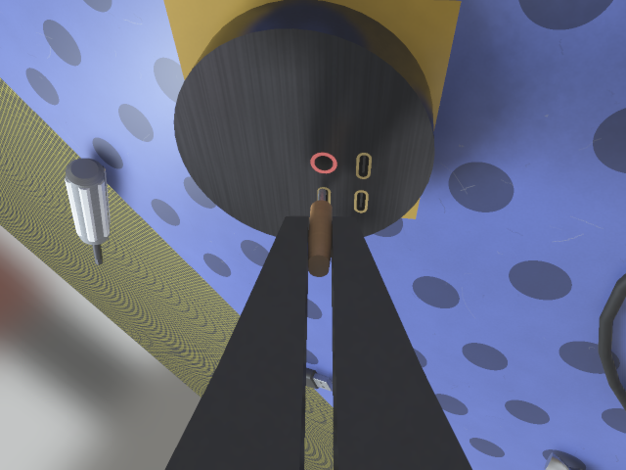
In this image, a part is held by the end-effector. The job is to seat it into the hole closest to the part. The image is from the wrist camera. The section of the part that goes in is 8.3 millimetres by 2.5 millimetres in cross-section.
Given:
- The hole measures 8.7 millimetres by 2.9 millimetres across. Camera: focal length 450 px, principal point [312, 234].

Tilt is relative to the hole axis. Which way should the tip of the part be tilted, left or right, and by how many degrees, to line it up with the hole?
Right, 5.2 degrees
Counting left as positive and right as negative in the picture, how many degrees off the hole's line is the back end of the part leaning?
-5.2°
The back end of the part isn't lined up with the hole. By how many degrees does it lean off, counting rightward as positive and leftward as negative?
+5.2°
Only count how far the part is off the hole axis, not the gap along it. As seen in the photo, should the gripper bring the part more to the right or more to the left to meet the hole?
It should bring it more to the right.
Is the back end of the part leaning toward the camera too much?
Yes
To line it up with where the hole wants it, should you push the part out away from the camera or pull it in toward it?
Push out
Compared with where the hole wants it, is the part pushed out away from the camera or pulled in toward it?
Pulled in
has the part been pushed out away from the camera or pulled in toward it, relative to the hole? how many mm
pulled in toward the camera, 2.6 mm
